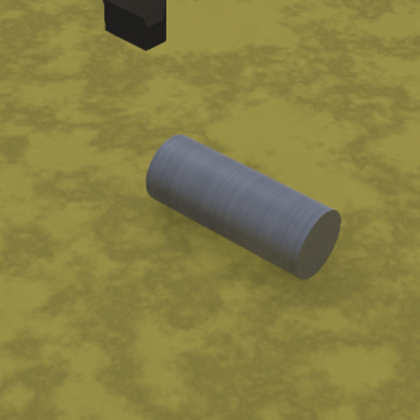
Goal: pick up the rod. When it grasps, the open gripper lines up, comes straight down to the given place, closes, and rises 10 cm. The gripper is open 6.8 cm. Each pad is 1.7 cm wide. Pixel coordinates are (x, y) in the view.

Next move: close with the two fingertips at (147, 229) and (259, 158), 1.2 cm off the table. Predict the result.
It's held firmly, and lifts cleanly.
